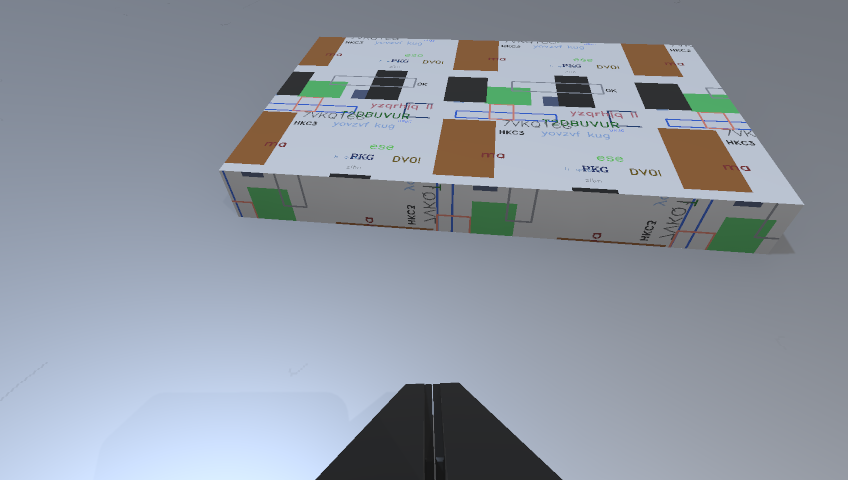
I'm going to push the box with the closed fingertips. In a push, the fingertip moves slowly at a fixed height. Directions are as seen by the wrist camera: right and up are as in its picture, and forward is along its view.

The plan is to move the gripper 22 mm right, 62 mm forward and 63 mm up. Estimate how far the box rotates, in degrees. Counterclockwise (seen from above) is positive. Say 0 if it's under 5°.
0

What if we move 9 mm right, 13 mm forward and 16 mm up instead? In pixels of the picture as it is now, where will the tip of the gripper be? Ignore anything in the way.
[468, 330]

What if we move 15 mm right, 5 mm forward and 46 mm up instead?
[495, 207]

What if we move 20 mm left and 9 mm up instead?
[345, 374]

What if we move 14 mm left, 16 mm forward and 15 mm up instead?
[378, 332]
